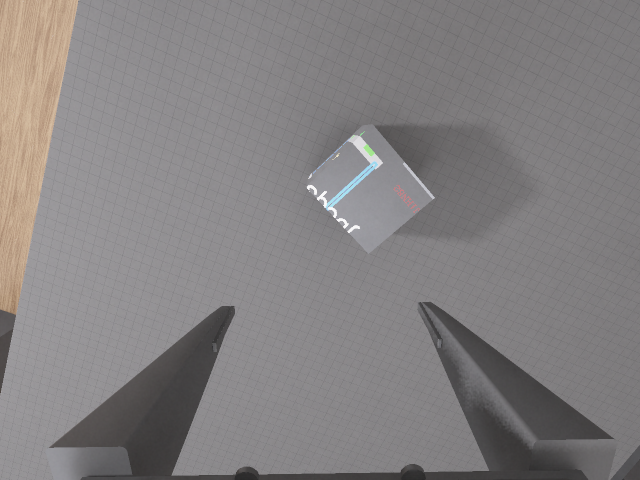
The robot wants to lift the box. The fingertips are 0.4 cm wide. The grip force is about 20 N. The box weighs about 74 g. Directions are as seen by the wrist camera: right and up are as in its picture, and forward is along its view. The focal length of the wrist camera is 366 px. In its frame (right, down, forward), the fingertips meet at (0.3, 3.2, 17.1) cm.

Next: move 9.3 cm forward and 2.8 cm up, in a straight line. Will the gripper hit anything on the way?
No
